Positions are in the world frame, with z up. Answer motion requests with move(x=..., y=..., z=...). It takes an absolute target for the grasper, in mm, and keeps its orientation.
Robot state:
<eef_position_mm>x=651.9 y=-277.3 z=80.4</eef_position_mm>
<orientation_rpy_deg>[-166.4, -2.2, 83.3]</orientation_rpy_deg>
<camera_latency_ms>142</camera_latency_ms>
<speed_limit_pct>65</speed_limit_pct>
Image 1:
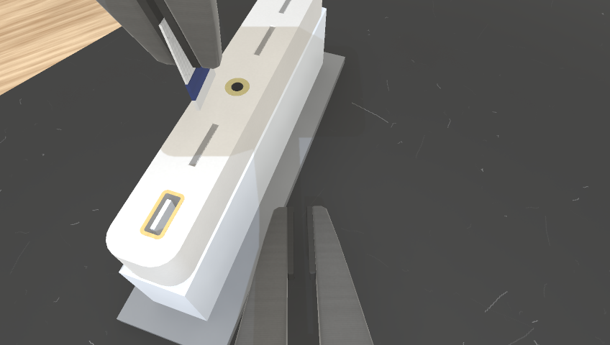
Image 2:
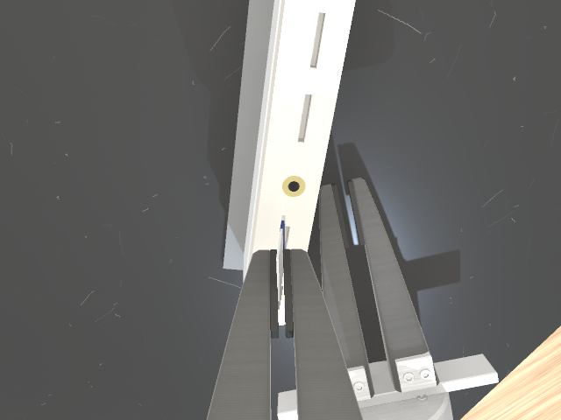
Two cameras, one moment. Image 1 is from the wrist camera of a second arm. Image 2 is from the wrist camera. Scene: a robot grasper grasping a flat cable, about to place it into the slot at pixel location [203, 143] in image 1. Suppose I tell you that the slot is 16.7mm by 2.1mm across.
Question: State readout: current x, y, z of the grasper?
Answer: x=651.9 y=-277.3 z=80.4
